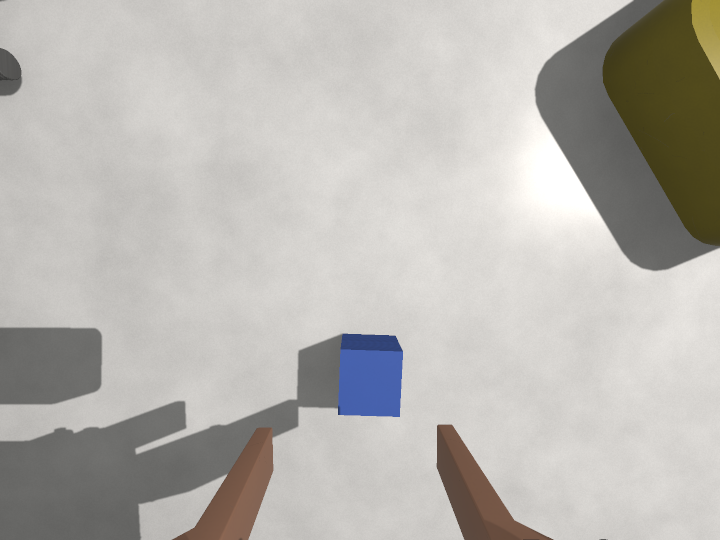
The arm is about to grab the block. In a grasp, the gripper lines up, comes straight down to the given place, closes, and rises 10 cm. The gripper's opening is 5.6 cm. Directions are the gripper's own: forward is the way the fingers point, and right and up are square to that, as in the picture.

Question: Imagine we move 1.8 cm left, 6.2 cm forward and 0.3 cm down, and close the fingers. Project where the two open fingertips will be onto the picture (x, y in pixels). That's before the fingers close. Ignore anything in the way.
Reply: (269, 382) and (374, 380)

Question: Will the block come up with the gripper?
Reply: No
